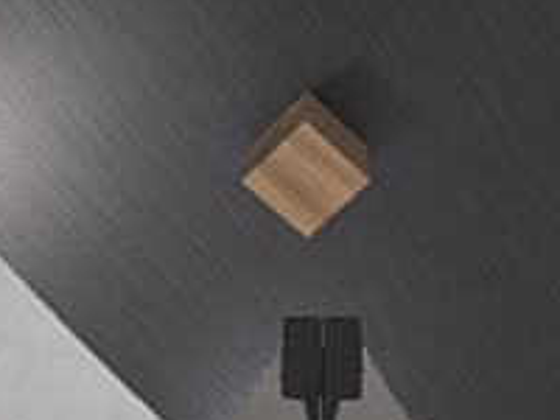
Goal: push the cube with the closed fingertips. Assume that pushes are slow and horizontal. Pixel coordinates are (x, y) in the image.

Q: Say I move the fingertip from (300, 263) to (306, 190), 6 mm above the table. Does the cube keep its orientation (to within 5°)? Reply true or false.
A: true
